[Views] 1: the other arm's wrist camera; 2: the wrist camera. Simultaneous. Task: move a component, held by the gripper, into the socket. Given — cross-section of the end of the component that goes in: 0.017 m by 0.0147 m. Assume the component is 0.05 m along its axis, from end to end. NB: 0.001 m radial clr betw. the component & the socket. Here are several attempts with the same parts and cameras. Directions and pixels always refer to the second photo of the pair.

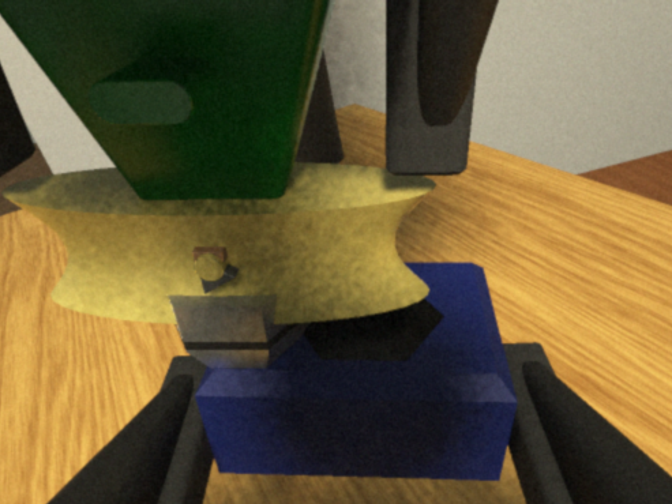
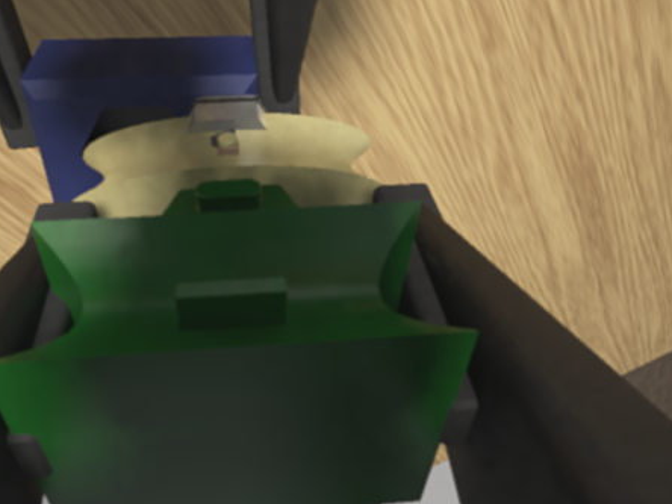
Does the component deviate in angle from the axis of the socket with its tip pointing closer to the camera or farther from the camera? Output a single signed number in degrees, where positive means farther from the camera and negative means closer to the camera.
0

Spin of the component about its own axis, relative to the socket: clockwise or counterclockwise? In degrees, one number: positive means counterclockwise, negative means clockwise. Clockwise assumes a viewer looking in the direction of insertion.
1

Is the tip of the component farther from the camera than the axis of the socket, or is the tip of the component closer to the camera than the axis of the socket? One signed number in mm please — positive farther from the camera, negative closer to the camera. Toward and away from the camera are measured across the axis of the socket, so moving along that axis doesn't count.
-6.6

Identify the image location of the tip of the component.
(227, 124)

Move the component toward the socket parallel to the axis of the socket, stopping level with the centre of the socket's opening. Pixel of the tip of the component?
(227, 124)

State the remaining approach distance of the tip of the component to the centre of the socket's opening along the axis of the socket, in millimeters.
0.2 mm

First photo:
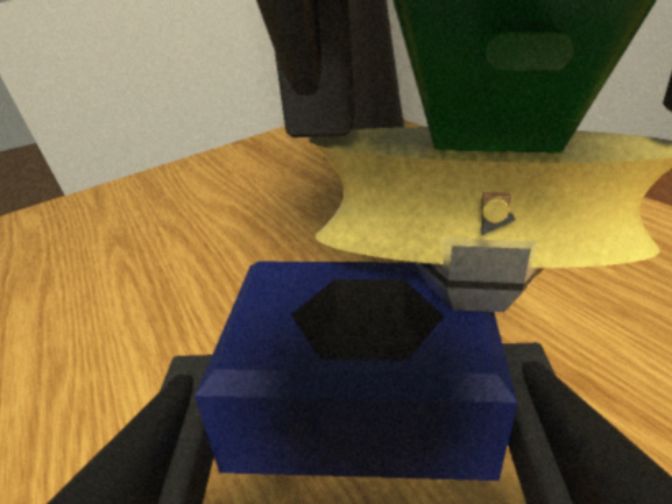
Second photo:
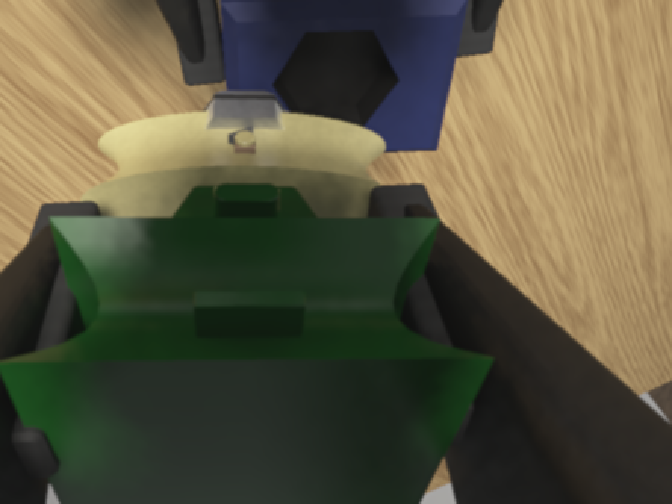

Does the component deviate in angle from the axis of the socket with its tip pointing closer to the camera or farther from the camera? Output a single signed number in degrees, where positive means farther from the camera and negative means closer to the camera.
-2

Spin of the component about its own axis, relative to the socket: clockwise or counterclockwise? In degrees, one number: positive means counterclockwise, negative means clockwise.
-3

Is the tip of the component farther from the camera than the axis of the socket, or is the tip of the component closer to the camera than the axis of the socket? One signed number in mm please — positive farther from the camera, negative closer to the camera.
3.8

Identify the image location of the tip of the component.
(243, 120)

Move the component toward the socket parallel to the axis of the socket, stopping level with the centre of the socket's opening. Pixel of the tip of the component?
(243, 118)

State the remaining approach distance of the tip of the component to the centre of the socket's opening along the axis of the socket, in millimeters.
0.4 mm

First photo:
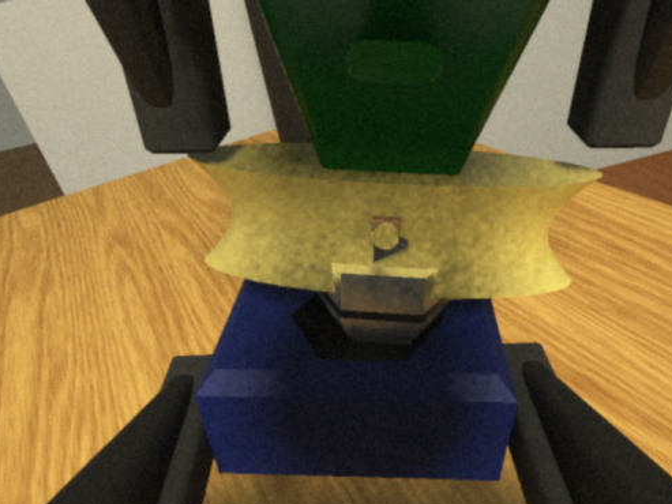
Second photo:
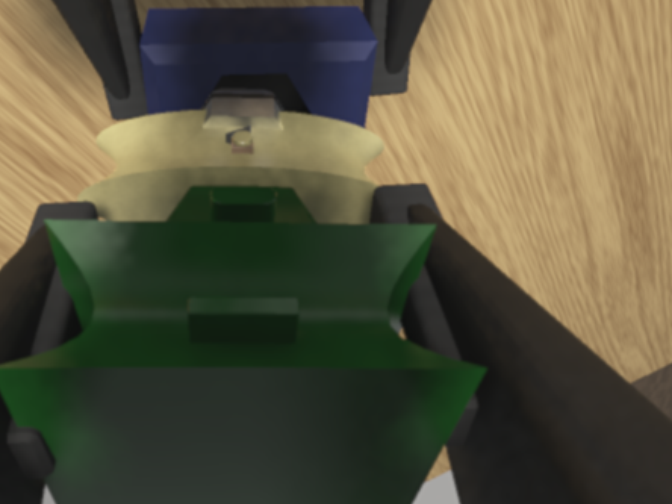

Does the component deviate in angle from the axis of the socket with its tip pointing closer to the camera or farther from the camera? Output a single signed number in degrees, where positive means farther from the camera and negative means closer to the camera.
-3

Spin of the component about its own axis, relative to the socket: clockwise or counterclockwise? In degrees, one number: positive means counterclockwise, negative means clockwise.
-2

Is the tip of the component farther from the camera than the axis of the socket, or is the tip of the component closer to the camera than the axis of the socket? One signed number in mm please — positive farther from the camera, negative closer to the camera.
-1.3

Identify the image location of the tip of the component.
(242, 117)

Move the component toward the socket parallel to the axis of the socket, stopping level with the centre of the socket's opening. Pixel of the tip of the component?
(241, 115)

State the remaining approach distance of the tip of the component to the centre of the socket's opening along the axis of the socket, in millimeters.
0.6 mm

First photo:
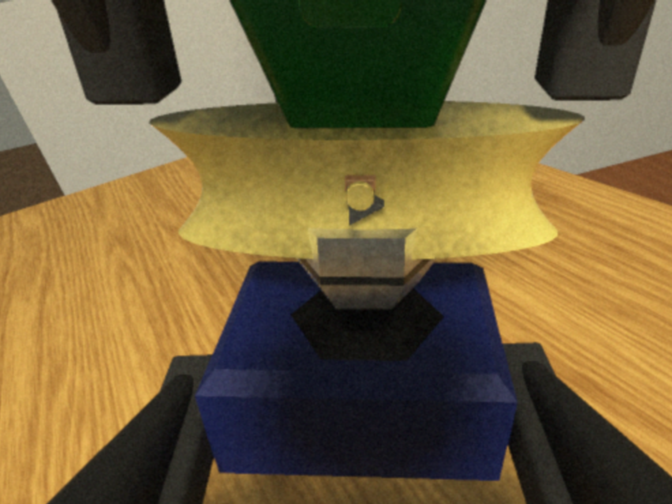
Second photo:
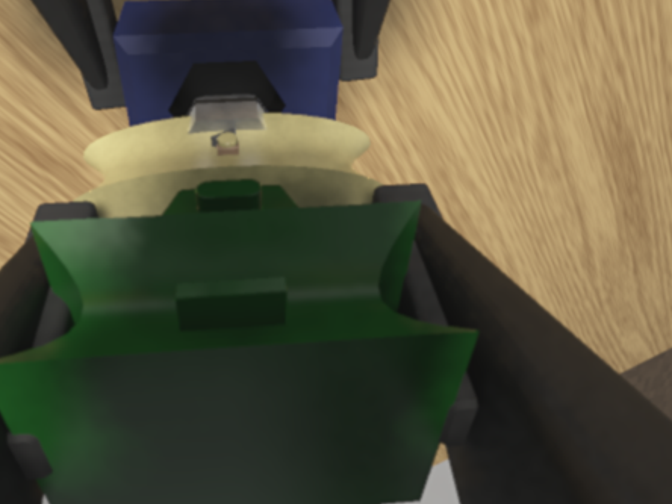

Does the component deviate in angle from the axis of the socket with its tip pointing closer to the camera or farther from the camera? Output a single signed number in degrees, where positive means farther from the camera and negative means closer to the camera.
0

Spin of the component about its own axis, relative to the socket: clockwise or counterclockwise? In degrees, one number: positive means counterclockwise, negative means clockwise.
0

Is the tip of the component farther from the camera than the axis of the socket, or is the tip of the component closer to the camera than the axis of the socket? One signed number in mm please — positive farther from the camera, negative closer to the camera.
0.0

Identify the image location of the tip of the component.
(227, 124)

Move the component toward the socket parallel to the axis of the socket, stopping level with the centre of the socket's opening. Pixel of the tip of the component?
(227, 107)

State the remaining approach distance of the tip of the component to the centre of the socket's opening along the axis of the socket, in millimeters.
5.0 mm

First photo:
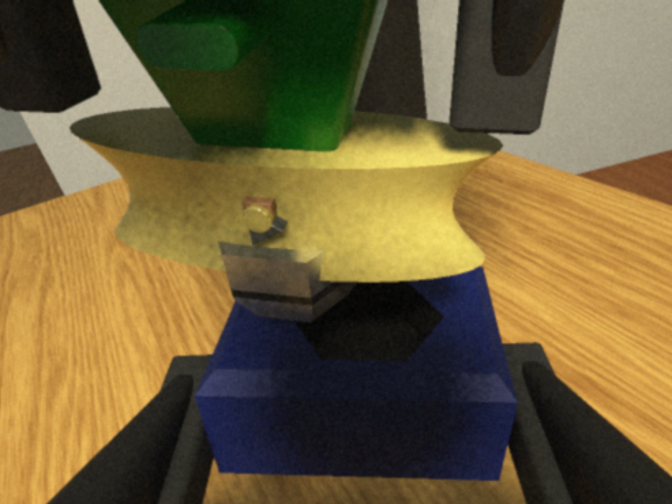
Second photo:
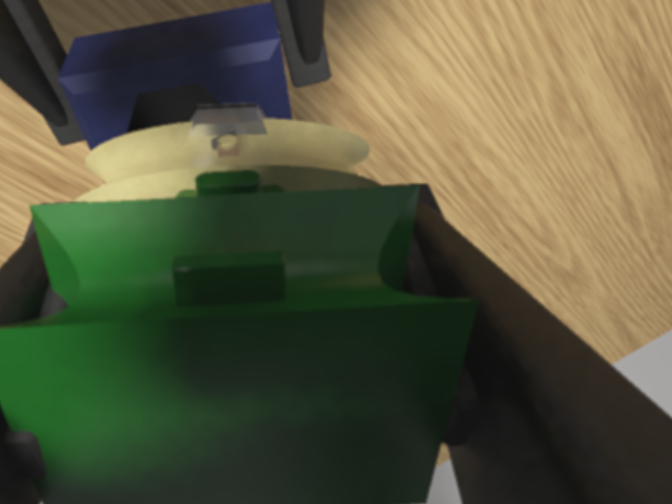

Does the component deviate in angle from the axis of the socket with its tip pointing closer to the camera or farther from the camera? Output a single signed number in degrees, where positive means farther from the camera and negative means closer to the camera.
6

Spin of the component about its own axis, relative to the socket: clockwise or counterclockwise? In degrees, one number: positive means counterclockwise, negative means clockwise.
-9

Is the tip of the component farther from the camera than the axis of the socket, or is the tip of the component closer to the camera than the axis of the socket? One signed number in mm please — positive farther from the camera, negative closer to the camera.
-2.8

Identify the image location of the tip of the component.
(228, 134)

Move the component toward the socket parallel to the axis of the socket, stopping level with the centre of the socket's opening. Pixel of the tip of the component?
(228, 117)

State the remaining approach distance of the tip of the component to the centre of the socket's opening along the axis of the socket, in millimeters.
4.6 mm
